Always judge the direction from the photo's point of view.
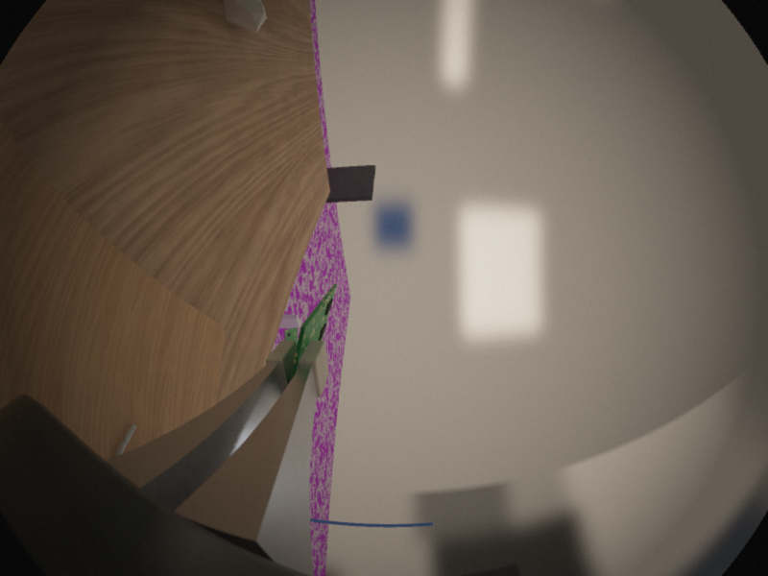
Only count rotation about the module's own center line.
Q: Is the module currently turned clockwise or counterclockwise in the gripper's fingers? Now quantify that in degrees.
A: clockwise, 19.0°
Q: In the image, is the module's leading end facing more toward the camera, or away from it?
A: away
